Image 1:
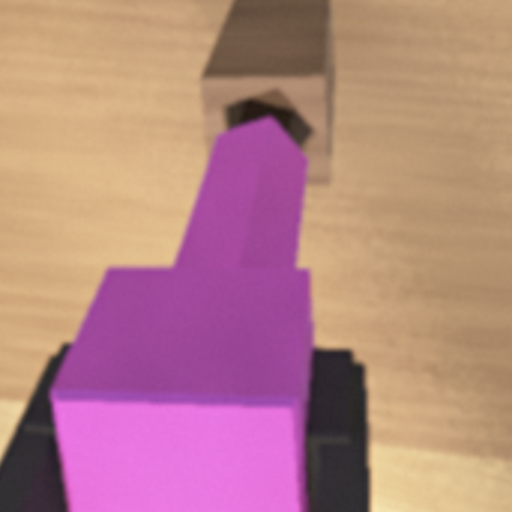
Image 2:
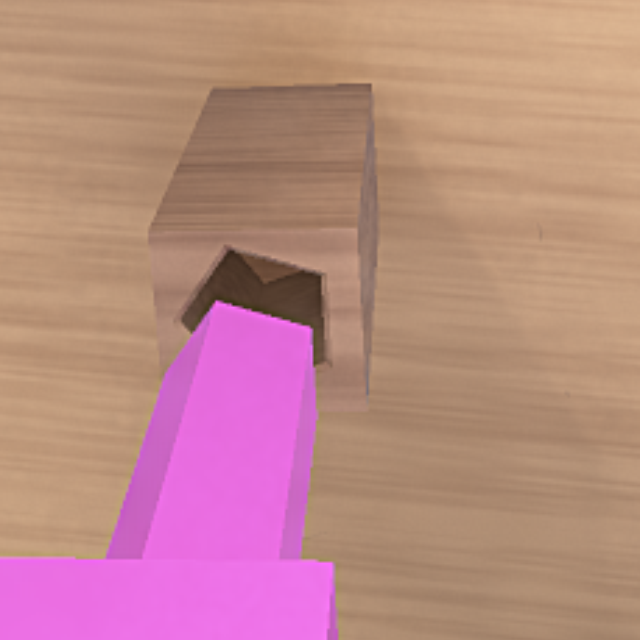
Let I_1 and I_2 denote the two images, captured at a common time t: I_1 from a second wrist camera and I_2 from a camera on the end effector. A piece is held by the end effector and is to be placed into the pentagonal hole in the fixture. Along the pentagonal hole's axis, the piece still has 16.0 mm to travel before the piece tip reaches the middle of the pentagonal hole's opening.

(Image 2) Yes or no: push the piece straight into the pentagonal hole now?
Yes. It's lined up and straight, so slide it straight in.
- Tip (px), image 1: (259,159)
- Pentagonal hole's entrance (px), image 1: (265,132)
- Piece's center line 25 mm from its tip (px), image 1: (247,213)
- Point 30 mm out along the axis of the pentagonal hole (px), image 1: (253,189)
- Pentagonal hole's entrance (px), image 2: (258,322)
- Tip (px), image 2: (247,372)
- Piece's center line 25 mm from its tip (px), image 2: (227,464)
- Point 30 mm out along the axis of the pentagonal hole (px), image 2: (235,419)
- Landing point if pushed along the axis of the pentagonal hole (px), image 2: (258,324)
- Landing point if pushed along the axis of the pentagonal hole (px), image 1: (265,131)
